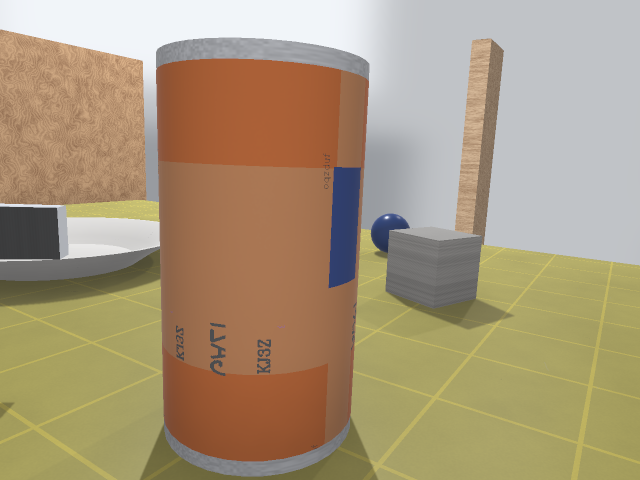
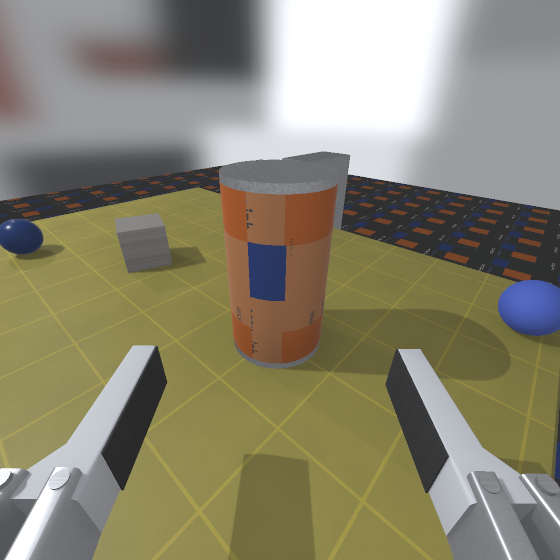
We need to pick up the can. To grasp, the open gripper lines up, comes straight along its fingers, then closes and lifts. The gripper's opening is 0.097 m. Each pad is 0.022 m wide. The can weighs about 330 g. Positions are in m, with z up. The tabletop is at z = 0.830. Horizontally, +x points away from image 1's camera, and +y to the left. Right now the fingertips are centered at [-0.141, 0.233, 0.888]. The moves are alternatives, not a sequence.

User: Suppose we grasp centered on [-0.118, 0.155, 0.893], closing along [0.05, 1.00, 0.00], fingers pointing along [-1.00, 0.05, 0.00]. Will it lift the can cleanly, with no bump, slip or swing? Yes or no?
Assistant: Yes

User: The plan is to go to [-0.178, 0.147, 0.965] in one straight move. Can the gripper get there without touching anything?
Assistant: No

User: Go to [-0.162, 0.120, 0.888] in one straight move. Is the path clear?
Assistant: No
